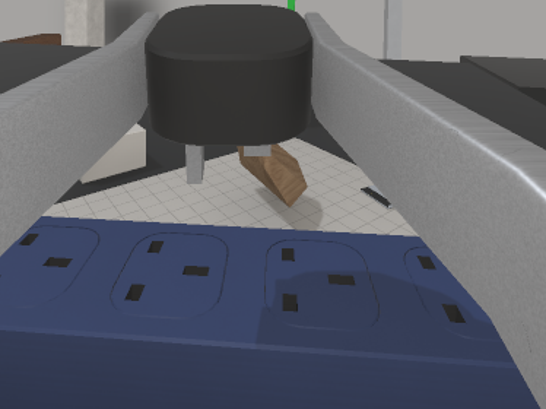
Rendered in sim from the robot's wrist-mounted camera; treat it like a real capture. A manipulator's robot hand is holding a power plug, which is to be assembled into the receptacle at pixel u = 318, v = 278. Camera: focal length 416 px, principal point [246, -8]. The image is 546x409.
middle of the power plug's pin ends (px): [231, 153]
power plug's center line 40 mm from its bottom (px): [230, 25]
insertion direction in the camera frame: [-0.01, 1.00, 0.03]
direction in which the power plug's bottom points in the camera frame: [0.00, 0.97, 0.23]
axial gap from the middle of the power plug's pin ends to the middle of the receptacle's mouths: 45.2 mm
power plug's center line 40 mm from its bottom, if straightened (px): [233, 20]
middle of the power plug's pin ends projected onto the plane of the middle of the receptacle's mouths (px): [230, 300]
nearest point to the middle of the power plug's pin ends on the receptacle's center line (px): [320, 141]

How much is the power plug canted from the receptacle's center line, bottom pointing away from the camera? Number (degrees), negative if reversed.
11

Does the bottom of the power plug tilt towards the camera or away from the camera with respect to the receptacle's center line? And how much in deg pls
away, 11°

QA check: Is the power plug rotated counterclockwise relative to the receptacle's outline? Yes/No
Yes

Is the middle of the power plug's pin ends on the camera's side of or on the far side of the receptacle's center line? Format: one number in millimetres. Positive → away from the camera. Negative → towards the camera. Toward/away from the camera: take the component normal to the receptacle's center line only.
-12.2

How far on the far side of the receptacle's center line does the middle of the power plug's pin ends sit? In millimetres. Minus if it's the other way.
-12.2
